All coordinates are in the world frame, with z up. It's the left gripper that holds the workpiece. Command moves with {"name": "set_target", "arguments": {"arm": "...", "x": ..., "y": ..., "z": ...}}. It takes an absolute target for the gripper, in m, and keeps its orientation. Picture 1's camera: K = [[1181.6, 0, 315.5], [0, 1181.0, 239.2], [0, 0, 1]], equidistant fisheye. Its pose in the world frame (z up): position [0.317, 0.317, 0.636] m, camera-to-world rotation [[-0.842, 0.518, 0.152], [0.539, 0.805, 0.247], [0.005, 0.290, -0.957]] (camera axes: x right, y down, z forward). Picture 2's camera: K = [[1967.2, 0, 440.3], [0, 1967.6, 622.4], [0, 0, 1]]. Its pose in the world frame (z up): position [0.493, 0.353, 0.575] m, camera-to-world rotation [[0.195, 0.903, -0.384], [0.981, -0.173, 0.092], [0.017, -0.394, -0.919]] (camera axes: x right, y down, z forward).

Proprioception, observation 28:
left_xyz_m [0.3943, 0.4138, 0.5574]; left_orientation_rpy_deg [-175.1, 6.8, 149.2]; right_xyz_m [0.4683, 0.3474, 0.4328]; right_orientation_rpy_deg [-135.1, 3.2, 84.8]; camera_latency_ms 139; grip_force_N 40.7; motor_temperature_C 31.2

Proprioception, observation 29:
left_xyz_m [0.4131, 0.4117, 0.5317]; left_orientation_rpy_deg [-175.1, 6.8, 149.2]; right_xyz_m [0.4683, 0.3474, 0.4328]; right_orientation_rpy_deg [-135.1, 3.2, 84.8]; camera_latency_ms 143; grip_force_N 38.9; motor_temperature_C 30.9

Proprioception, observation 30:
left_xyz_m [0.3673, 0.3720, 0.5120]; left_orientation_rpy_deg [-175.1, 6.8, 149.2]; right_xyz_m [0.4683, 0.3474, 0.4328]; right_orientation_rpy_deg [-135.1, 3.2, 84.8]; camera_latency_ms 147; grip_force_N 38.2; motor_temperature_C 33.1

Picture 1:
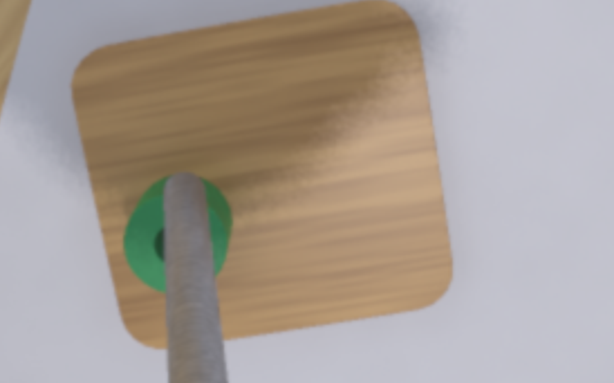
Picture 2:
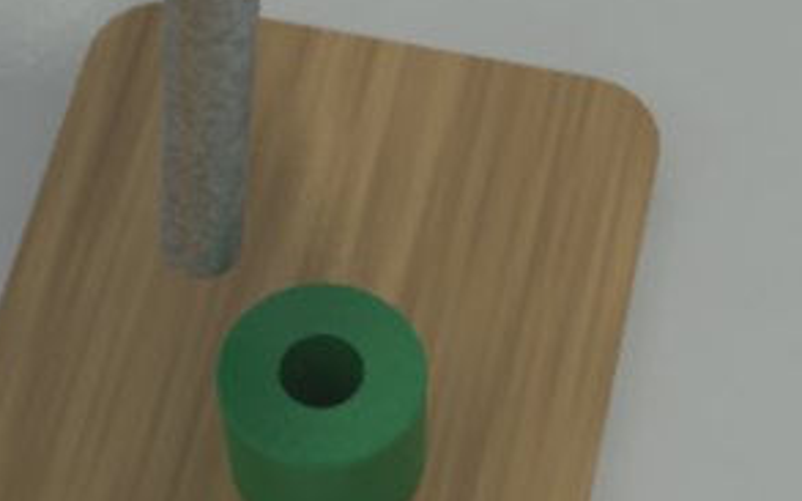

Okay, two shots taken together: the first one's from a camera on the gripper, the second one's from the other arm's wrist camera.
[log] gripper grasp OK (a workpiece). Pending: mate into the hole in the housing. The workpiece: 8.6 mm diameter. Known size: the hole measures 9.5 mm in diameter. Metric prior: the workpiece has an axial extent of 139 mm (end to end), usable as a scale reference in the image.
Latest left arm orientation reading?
[-175.1, 6.8, 149.2]
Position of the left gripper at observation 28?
[0.3943, 0.4138, 0.5574]
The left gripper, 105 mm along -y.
{"name": "set_target", "arguments": {"arm": "left", "x": 0.3673, "y": 0.2670, "z": 0.5120}}
